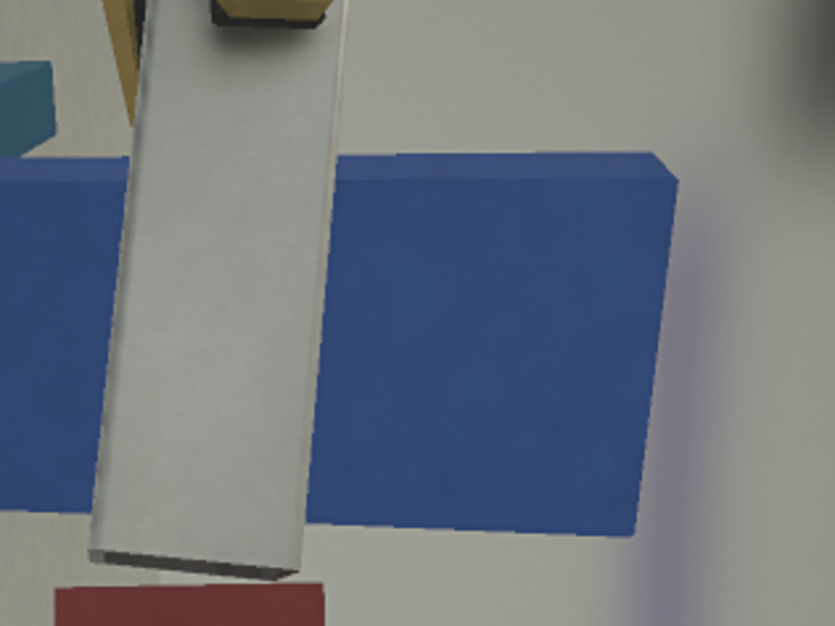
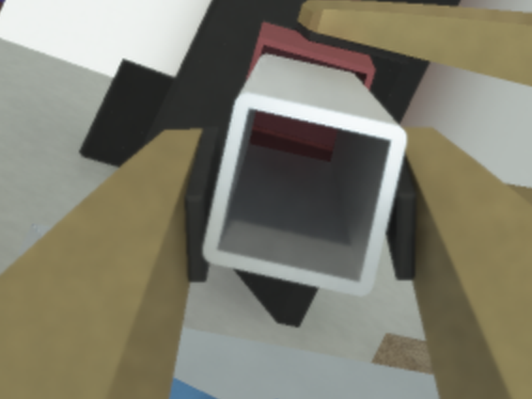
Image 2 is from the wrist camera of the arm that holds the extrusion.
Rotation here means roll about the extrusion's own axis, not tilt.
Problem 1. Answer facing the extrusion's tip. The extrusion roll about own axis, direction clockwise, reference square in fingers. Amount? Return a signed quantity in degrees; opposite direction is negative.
-13

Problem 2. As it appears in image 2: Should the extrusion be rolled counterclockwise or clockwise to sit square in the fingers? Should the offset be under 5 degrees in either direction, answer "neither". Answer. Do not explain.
Counterclockwise

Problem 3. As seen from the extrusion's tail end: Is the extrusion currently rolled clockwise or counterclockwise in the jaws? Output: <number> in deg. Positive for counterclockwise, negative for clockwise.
-13

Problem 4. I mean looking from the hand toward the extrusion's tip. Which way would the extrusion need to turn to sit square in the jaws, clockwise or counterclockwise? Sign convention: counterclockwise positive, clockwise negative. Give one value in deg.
13
